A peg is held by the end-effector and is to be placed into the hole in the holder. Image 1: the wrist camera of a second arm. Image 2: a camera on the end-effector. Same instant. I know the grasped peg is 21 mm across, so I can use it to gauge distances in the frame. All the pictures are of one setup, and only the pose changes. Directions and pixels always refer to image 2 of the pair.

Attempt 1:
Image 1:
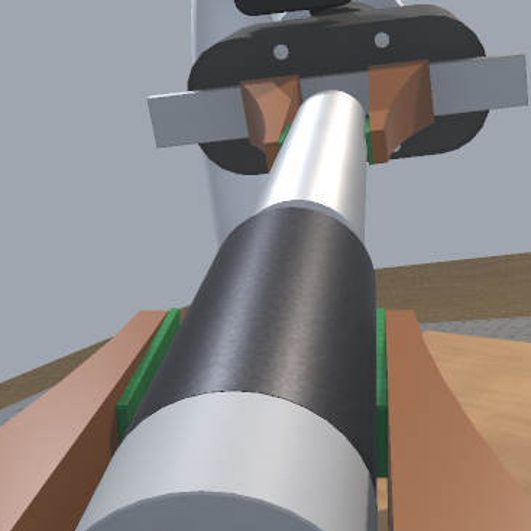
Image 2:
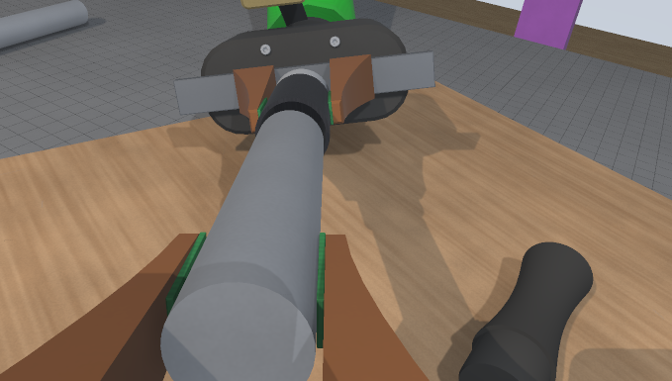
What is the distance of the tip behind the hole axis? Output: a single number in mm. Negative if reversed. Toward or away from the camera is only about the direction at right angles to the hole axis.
0.0
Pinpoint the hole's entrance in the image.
[292, 134]
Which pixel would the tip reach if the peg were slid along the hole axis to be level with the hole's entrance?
[292, 134]

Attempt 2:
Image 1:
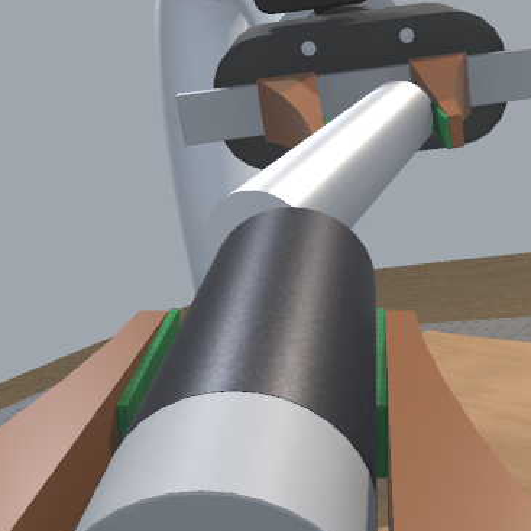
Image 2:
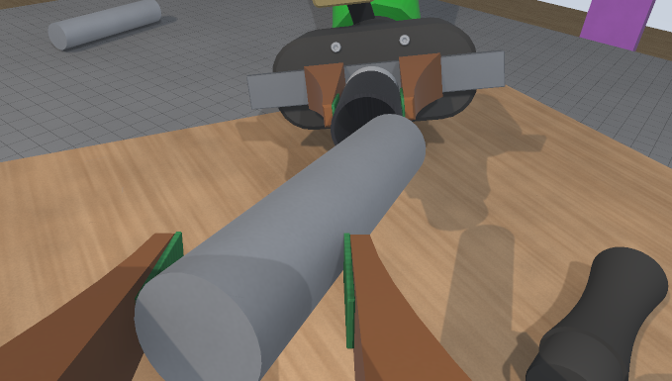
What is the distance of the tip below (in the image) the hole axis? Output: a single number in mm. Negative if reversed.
0.4
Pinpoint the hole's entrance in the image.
[366, 129]
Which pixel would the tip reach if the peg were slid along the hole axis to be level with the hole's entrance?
[391, 131]
